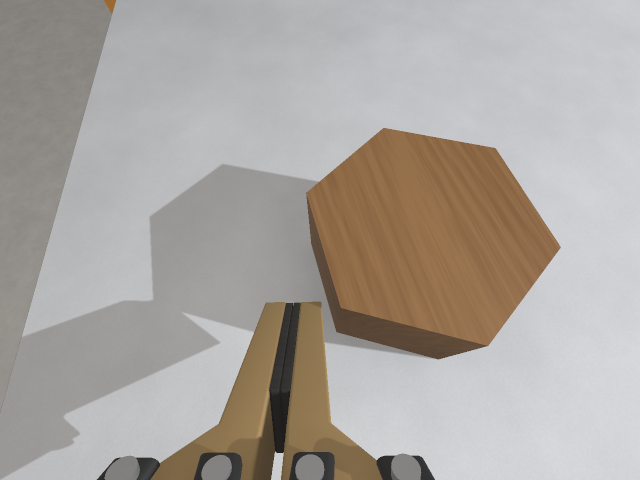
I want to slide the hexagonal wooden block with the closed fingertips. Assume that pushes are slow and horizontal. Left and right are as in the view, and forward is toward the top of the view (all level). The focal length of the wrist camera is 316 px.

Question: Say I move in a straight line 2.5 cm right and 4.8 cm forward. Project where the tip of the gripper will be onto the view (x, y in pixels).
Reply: (362, 203)

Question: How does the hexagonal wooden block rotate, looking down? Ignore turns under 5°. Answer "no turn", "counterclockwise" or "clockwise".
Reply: clockwise

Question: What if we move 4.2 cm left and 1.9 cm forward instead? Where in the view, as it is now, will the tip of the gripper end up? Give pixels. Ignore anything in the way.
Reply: (180, 275)

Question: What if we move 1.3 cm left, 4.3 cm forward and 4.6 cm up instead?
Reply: (233, 124)
